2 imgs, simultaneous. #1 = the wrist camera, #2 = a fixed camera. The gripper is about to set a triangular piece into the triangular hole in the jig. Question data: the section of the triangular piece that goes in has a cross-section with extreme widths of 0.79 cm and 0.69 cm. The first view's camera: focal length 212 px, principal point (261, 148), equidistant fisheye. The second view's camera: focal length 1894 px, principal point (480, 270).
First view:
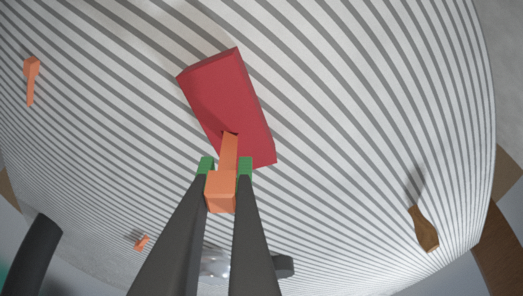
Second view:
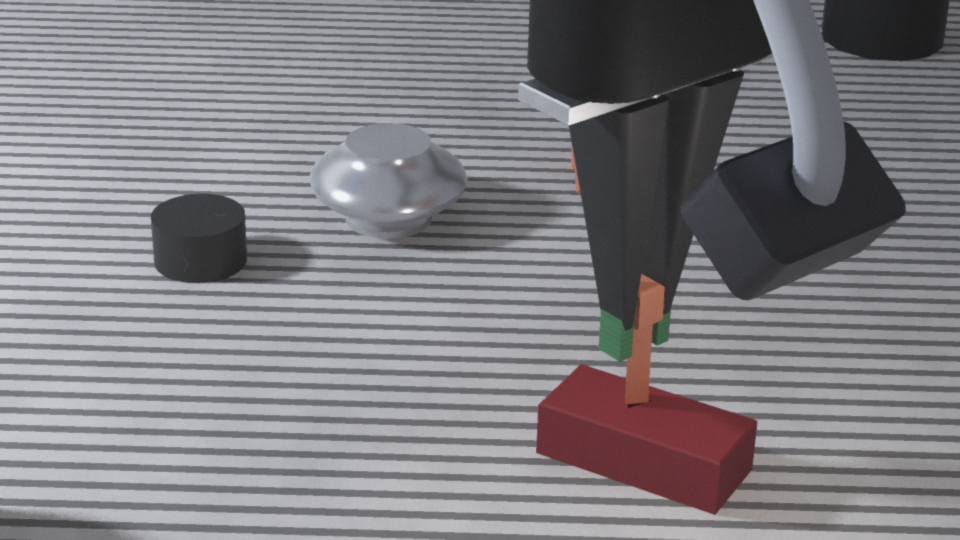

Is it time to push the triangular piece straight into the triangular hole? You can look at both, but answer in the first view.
Not yet. Turn the triangular piece 19.9° counterclockwise, as seen from its rear end. Then slide it straight in.
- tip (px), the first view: (229, 137)
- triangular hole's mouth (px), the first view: (229, 136)
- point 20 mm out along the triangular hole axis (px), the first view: (224, 161)
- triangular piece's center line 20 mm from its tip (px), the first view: (225, 161)
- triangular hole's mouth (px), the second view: (635, 400)
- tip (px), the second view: (634, 399)
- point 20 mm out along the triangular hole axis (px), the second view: (639, 348)
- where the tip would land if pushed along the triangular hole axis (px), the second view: (634, 400)
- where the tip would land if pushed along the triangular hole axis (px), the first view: (229, 136)
